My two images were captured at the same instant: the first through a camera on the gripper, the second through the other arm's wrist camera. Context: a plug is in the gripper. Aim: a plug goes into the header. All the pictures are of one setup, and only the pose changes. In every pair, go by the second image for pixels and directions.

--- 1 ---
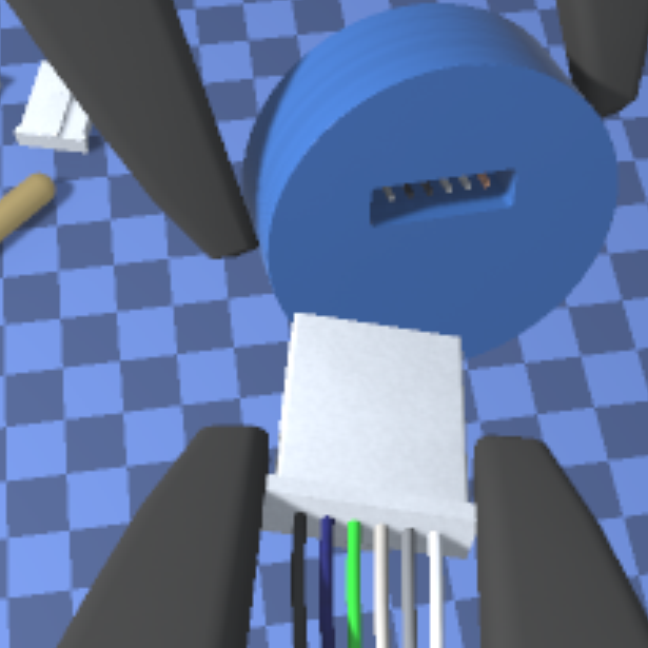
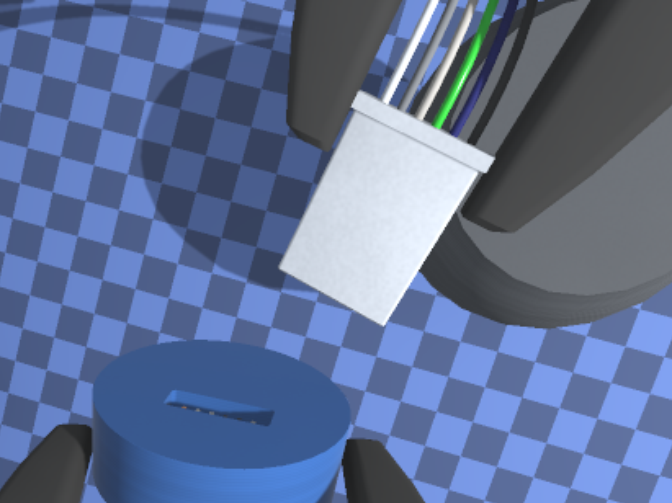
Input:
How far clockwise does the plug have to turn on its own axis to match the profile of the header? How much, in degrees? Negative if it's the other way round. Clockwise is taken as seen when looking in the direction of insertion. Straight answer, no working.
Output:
-9

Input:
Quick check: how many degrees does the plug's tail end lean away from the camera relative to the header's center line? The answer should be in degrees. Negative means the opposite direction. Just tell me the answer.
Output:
-3

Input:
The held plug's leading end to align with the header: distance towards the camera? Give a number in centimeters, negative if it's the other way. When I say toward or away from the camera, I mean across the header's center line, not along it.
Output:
-0.15
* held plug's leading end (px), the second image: [332, 293]
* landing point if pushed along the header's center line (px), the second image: [307, 425]

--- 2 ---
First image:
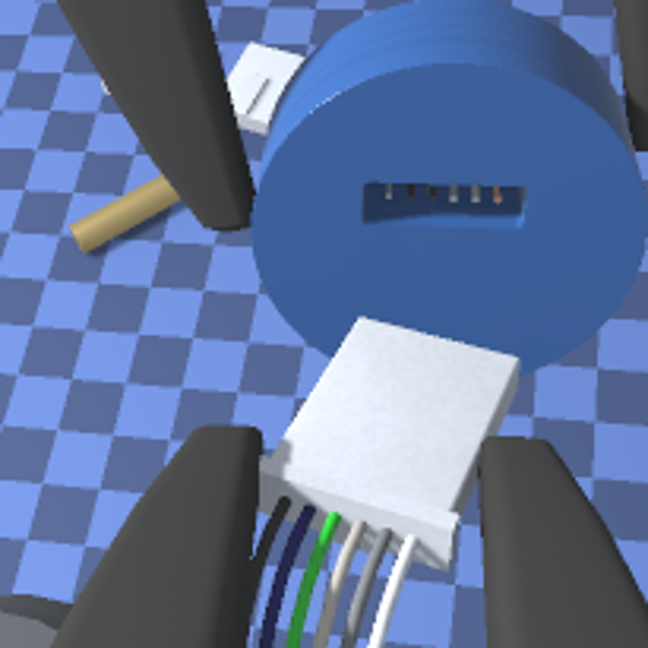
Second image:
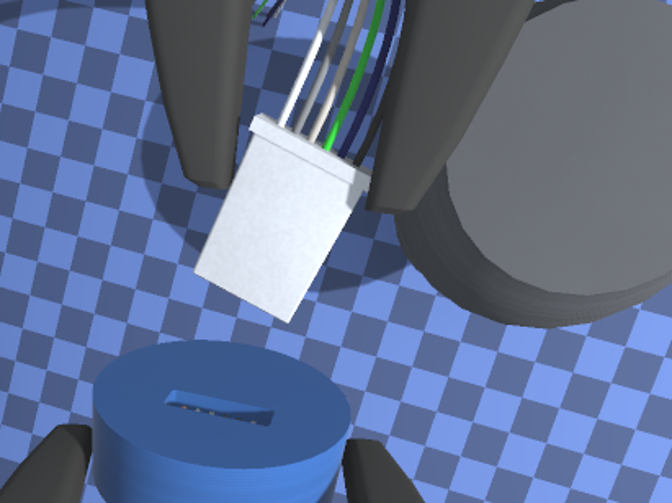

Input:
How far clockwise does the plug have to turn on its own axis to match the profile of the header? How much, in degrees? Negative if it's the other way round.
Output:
0

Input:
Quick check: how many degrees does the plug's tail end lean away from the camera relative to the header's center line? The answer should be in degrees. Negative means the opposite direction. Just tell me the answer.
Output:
-5

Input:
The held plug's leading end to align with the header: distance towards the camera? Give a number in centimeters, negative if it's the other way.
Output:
+0.61
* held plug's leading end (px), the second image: [242, 293]
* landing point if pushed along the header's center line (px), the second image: [231, 391]

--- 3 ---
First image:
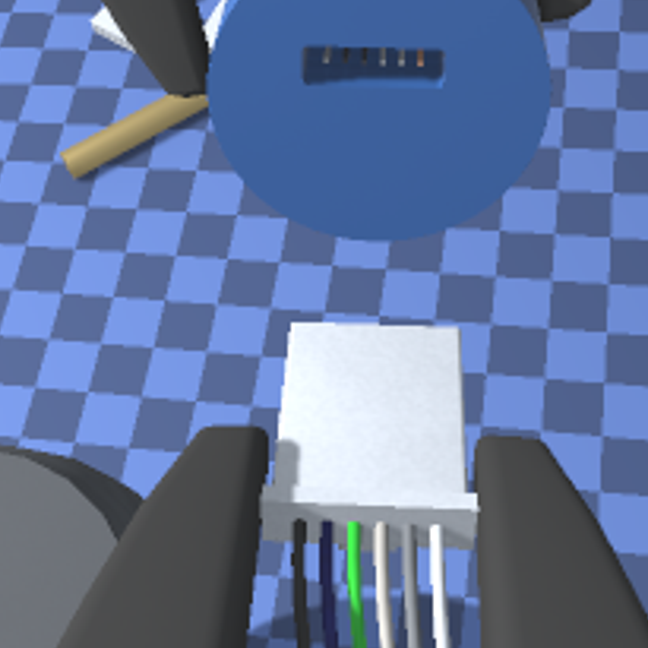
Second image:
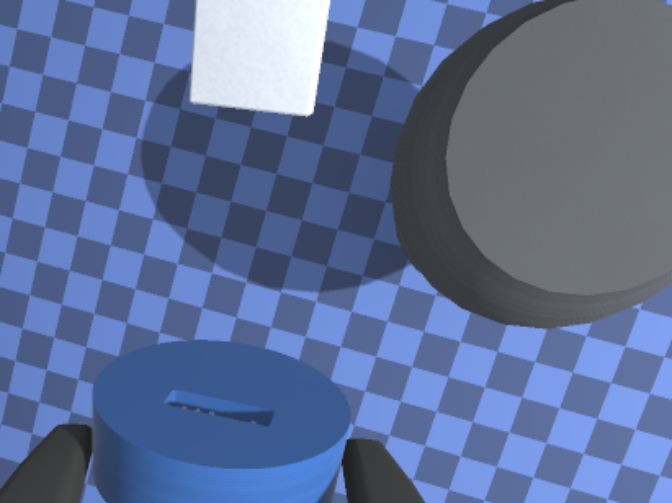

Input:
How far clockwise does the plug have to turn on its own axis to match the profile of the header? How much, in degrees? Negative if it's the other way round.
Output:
0

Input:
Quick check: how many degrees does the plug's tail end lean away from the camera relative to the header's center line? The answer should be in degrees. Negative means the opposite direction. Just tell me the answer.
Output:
0

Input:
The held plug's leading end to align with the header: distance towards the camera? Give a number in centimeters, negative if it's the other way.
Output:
+0.76
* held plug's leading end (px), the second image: [251, 108]
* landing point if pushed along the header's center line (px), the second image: [220, 386]

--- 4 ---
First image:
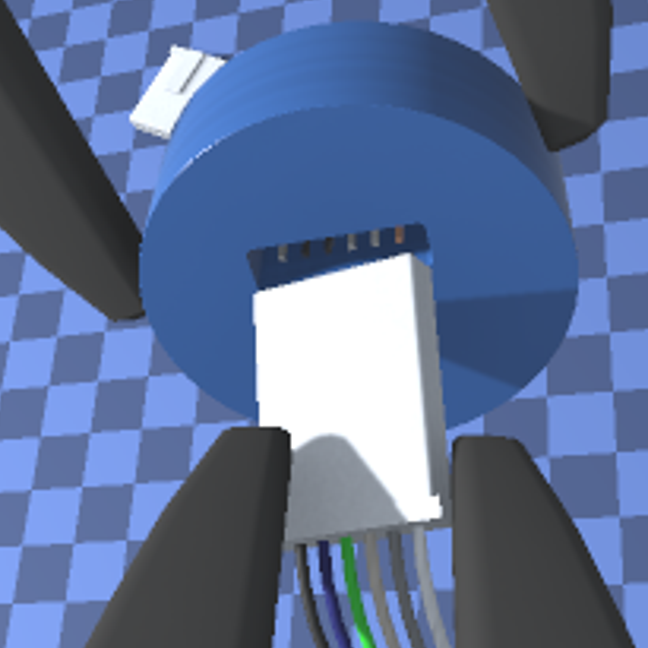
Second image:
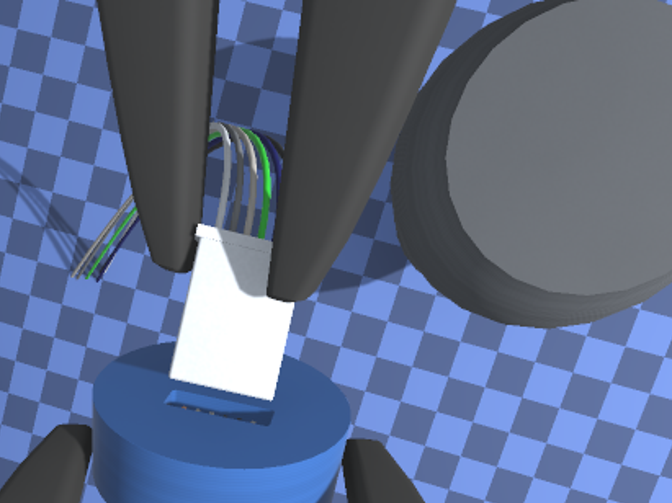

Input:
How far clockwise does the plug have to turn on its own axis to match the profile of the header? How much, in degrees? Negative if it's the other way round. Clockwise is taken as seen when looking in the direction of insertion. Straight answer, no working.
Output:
+15

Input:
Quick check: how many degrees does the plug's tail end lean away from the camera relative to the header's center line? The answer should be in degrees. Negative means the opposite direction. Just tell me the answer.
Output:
+28

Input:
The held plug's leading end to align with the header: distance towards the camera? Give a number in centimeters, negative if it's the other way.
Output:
+0.01
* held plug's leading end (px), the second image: [219, 389]
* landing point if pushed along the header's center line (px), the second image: [217, 406]

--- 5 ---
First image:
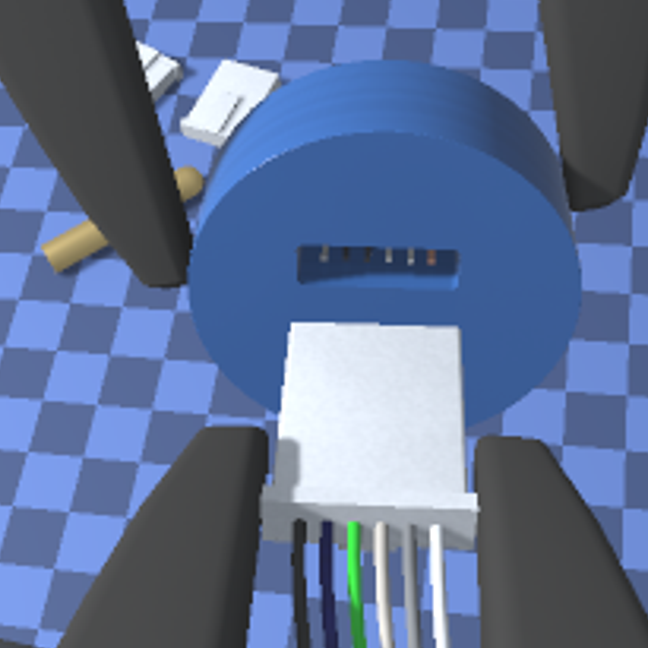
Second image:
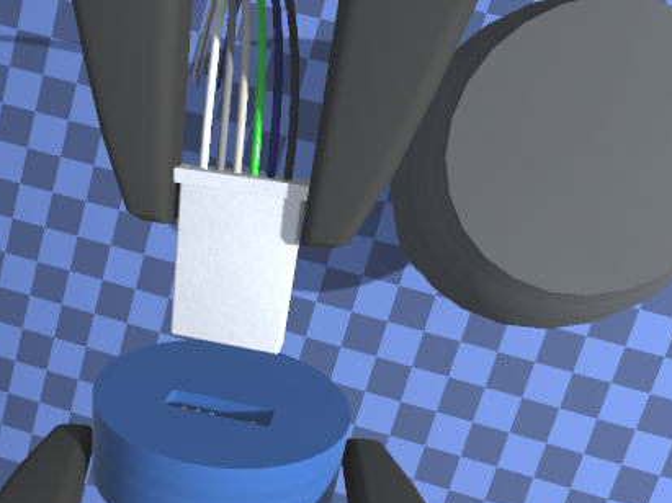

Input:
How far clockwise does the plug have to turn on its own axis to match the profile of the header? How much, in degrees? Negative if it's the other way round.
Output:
0

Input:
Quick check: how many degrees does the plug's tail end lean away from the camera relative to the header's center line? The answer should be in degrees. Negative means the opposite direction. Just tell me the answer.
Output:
0

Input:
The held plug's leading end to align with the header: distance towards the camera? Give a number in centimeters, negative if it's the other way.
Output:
0.00
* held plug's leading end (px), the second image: [226, 338]
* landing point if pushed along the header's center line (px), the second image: [219, 407]
